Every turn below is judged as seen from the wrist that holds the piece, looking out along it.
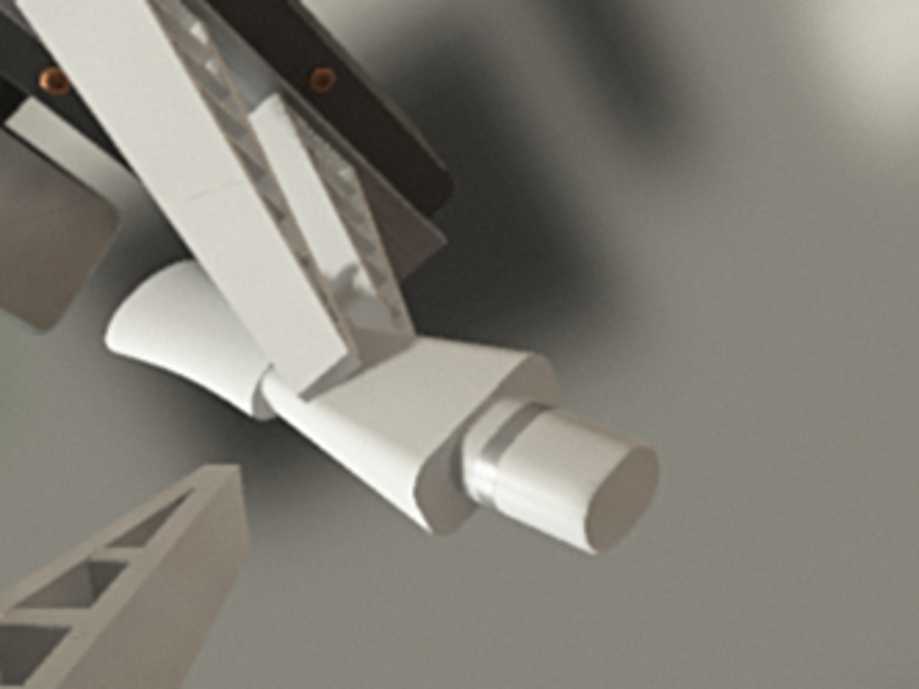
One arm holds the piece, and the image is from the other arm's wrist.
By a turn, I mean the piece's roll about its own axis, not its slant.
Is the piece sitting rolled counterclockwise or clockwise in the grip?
Counterclockwise
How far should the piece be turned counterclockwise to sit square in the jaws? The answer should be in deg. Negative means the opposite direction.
-21
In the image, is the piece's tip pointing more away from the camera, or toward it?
Toward
